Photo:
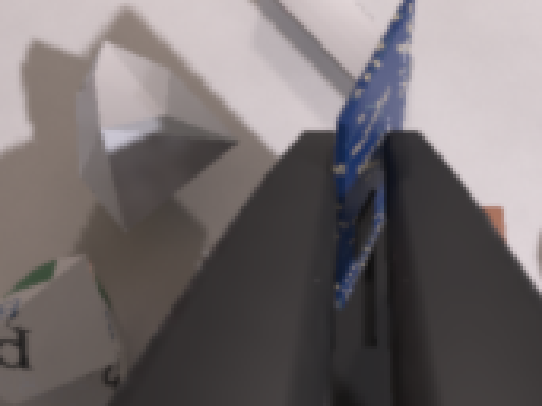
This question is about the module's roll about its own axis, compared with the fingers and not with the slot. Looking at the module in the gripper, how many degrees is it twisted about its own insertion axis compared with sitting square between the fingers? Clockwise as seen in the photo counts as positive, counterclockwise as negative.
22°
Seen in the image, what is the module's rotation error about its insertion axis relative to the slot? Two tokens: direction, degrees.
clockwise 22
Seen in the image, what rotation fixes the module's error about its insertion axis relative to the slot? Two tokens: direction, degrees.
anticlockwise 22
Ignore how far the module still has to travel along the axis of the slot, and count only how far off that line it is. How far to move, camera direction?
2 mm toward the camera.
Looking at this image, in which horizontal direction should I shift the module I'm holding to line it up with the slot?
To the right.
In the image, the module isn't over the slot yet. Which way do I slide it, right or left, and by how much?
Right, 1 mm
